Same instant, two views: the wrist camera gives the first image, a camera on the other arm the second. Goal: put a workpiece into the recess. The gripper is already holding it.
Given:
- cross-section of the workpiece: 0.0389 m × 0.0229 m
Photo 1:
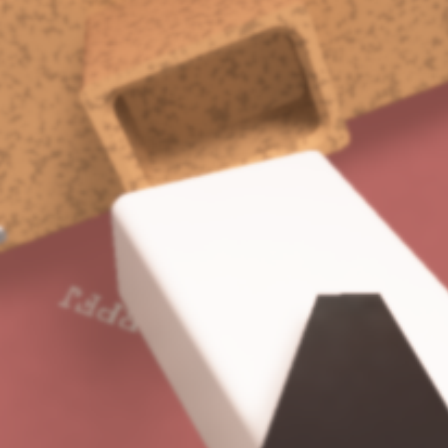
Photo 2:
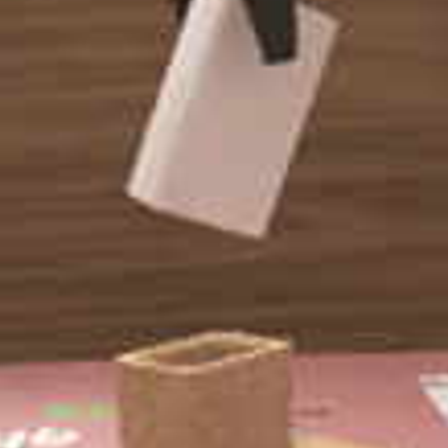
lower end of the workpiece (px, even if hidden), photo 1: (220, 224)
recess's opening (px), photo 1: (219, 118)
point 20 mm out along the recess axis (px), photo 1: (228, 156)
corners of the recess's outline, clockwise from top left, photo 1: (107, 101), (290, 30), (326, 133), (154, 199)
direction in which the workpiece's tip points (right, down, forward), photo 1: [-0.45, -0.64, 0.62]
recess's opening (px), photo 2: (205, 350)
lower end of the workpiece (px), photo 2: (194, 216)
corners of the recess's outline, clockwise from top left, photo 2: (133, 358), (219, 335), (274, 344), (188, 368)
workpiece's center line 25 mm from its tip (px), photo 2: (221, 138)
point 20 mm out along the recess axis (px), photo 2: (203, 287)
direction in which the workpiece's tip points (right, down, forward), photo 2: [-0.33, 0.91, 0.26]
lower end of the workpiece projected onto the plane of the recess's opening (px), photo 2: (199, 353)
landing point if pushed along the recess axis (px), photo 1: (202, 132)
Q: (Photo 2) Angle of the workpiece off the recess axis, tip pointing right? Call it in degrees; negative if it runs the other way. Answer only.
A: -20.9
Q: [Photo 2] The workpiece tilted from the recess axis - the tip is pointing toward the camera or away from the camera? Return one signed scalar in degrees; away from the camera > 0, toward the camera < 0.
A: -0.2
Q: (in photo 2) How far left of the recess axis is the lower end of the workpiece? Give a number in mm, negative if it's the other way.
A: 2
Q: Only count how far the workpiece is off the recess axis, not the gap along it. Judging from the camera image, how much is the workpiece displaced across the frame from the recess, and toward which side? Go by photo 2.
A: 2 mm toward the left
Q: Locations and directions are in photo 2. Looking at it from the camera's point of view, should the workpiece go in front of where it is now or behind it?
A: behind
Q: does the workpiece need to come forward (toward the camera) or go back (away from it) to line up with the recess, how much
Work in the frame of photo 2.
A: back, 4 mm
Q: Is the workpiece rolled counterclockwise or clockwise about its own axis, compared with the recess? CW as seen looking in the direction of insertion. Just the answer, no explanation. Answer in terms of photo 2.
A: clockwise
